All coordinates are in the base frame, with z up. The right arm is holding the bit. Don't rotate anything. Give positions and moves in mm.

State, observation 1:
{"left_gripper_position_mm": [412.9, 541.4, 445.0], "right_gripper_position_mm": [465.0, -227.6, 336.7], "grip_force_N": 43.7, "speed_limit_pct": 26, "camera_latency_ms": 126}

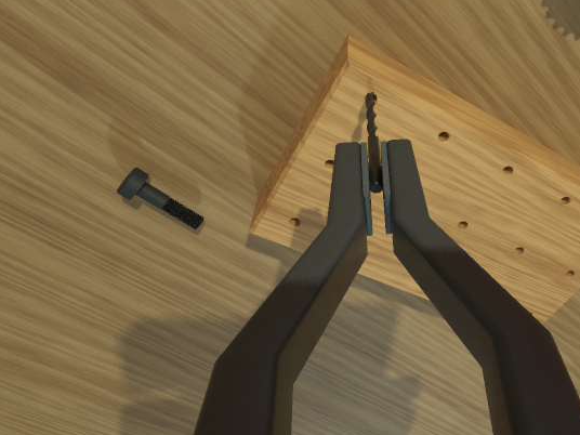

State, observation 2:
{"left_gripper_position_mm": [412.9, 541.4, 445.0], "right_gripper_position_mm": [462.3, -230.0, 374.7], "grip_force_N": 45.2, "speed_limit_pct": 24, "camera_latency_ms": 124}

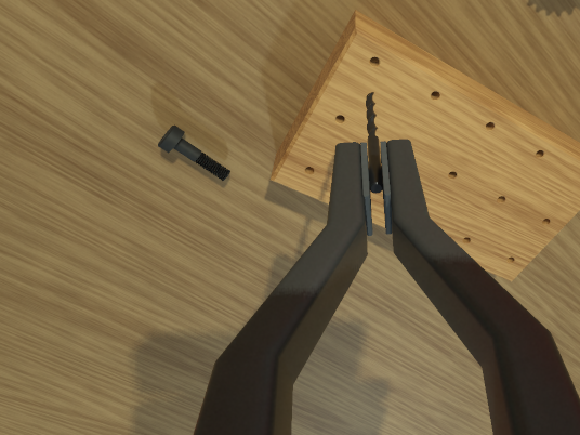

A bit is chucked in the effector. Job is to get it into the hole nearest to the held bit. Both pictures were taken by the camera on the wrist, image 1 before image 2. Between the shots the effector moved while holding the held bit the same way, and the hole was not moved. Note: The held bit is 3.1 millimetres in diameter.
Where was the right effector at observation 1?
[465.0, -227.6, 336.7]
